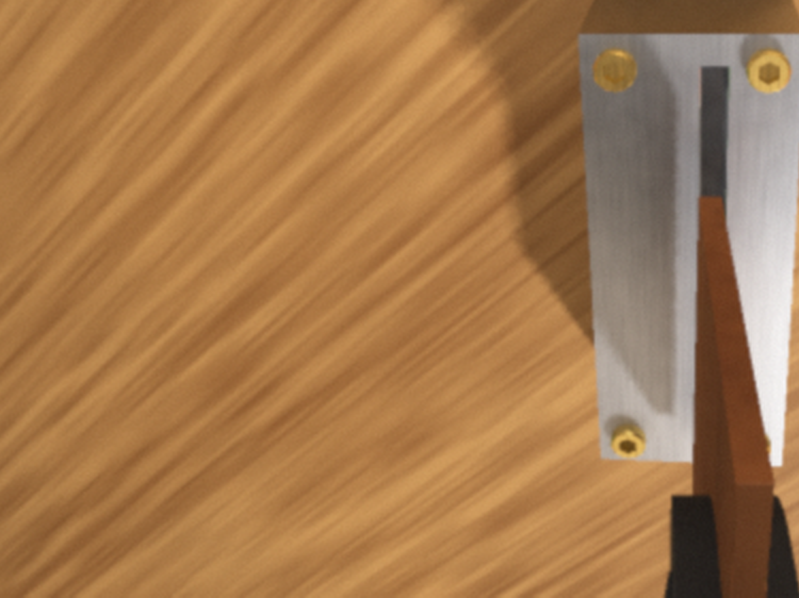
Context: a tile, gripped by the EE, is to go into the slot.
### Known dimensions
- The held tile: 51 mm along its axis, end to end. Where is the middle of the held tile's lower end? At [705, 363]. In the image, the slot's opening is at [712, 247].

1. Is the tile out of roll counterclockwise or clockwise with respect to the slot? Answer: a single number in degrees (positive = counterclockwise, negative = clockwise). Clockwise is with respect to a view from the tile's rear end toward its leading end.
-0.7
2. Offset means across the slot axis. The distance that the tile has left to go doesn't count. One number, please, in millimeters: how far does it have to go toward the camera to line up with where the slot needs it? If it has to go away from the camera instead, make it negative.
+16.9 mm
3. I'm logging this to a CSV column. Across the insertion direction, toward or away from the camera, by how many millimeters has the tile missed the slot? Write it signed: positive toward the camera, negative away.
-16.9
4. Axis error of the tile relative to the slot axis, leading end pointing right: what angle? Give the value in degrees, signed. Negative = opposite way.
-3.8
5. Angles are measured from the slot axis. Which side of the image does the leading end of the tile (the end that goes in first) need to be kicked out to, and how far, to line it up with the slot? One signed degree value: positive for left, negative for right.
-3.8°
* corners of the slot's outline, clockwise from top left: [700, 67], [728, 67], [721, 397], [698, 396]
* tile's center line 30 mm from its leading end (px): [722, 525]
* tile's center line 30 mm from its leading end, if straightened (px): [706, 525]
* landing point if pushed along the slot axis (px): [704, 329]
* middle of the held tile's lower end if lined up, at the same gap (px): [712, 277]
